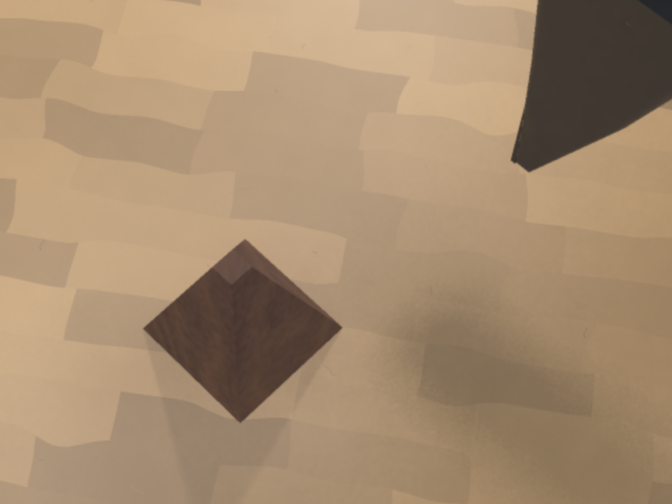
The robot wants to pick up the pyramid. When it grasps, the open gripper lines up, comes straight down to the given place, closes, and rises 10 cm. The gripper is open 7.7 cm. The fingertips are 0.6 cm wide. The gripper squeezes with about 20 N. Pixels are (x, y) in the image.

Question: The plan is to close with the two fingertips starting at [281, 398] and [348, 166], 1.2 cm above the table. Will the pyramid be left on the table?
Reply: Yes.
